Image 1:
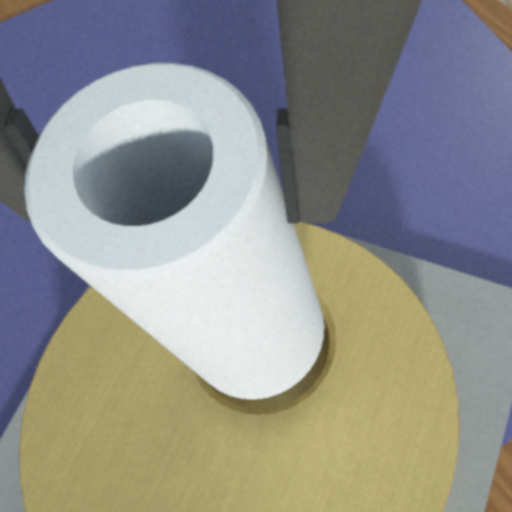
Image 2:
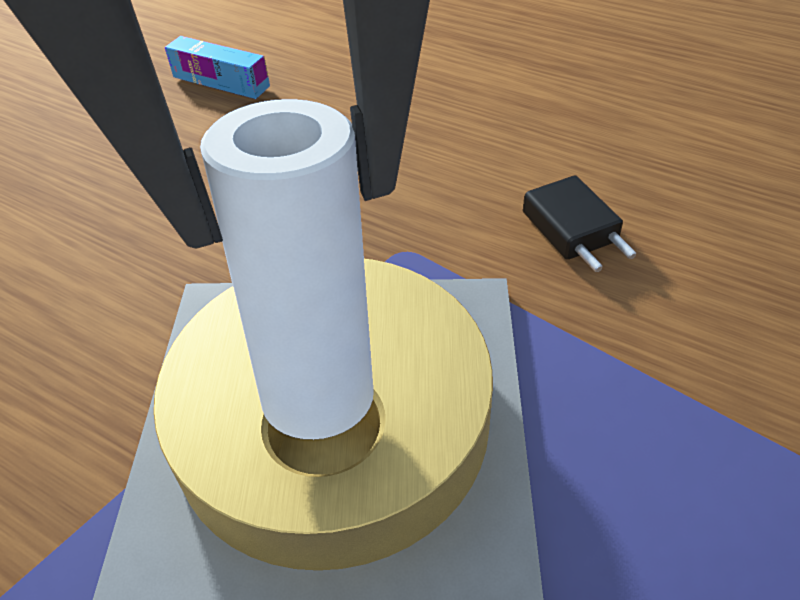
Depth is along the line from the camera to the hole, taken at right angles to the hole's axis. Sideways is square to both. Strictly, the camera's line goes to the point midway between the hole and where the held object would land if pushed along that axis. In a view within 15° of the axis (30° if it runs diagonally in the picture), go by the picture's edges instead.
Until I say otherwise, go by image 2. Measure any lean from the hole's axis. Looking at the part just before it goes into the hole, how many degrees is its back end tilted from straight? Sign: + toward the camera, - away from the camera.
-5°
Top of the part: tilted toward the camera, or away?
Away
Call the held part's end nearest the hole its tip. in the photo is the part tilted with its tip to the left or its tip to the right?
left
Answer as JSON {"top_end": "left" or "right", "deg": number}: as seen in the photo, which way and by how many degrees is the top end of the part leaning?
{"top_end": "right", "deg": 2}
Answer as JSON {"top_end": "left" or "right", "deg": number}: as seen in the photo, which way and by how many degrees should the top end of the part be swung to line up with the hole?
{"top_end": "left", "deg": 2}
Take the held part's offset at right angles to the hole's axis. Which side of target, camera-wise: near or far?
Far.
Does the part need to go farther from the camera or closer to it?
Closer to the camera, by 2 mm.
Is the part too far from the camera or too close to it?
Too far from the camera, by 2 mm.
